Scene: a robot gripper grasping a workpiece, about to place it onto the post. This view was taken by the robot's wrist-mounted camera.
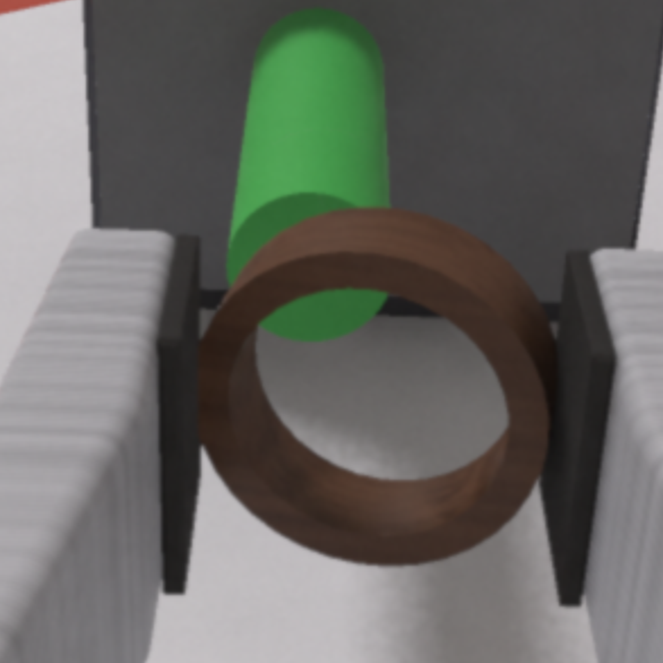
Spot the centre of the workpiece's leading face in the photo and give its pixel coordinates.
[387, 365]
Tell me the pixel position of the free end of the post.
[309, 269]
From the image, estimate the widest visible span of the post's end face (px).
166 px
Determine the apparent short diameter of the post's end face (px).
148 px
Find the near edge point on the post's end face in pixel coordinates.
[309, 192]
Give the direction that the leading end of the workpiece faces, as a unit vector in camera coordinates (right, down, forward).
[0.20, -0.52, 0.83]
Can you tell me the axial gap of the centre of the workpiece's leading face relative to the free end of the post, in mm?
15.8 mm
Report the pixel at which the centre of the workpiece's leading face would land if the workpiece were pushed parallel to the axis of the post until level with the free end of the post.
[384, 277]
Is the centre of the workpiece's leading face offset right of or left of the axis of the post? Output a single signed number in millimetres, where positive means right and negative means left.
6.6
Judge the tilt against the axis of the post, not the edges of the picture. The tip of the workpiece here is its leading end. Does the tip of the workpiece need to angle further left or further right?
Further left
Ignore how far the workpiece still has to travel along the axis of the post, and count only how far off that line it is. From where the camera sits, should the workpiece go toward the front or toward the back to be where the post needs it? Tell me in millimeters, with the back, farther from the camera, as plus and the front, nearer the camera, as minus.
-0.8 mm
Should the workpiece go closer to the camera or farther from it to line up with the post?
Closer
